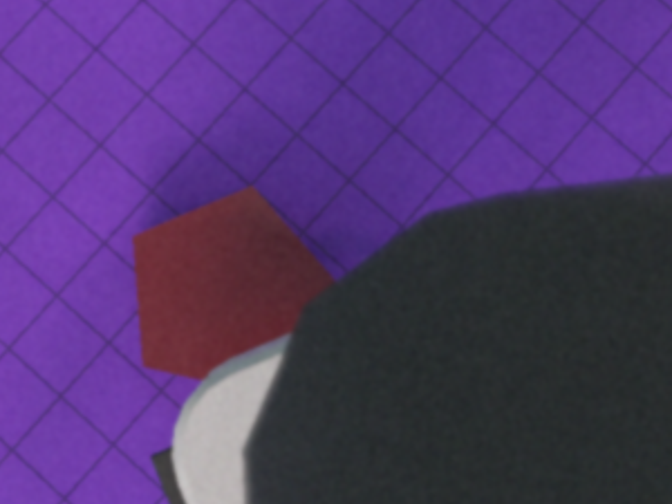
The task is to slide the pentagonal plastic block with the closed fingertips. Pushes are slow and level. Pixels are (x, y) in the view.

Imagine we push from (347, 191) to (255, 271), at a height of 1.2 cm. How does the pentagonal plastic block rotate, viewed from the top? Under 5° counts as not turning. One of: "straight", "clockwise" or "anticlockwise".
straight
